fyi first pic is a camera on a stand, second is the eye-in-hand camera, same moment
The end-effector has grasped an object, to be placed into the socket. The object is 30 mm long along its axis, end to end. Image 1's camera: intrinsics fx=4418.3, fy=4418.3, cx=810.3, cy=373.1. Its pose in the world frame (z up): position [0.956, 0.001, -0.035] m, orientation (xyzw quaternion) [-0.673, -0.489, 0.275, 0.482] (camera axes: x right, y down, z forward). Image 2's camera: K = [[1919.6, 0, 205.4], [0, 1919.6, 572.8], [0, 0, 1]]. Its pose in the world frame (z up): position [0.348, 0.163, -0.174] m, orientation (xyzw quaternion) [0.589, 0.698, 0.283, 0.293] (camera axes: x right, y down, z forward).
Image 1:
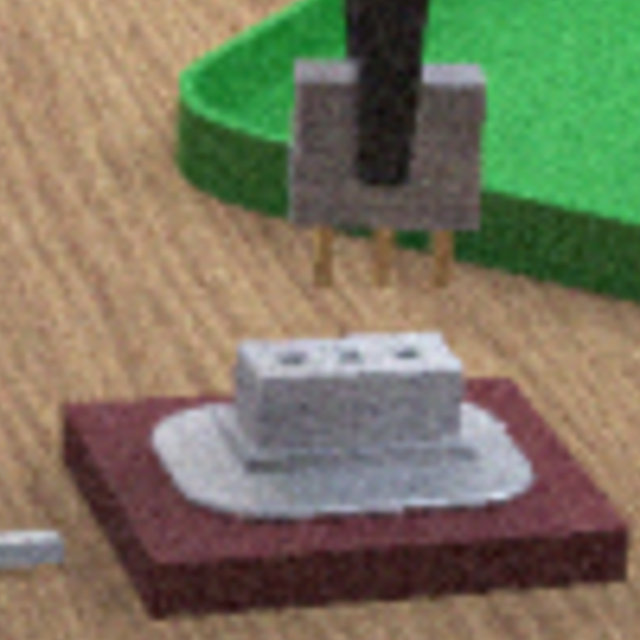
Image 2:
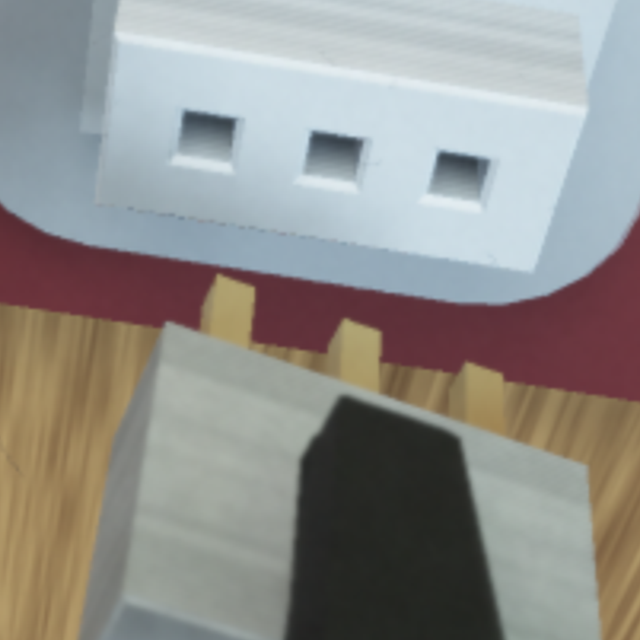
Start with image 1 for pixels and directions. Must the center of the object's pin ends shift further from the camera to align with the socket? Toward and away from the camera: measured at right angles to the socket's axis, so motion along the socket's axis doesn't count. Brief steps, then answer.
Image 1: leading end at (381, 285), socket at (350, 355)
Image 2: leading end at (353, 339), socket at (332, 161)
Let g be the gap along the axis, d the offset away from image 1's camera, and s the offset to the right in image 1
s ≈ 3.5 mm
In image 1 it looks 9.7 mm out along the axis: 0.92 g + 0.39 d = 9.7
In image 2 it looks 10.4 mm out along the axis: 0.58 g - 0.73 d + 0.36 s = 10.4
Solving: g = 11.9 mm, d = -3.1 mm
Answer: yes
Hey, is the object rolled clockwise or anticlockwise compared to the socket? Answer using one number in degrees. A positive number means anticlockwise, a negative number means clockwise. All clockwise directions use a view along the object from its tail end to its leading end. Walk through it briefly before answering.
Across its leading end, its midline runs from (313, 284) to (448, 286)
Matched to the socket, that would run from (316, 289) to (445, 281)
So it's rolled about 12° clockwise
Answer: -12
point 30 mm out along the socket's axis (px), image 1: (364, 151)
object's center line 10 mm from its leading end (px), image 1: (384, 216)
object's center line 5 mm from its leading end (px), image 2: (351, 393)
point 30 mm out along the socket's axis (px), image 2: (314, 506)
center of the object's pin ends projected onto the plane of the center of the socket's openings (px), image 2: (358, 217)
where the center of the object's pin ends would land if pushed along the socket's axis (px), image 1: (375, 365)
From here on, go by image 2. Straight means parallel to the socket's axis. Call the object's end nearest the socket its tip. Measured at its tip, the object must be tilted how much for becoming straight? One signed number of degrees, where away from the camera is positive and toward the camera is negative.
-2°
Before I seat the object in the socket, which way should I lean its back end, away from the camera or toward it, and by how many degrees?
Away from the camera, by 2 degrees.
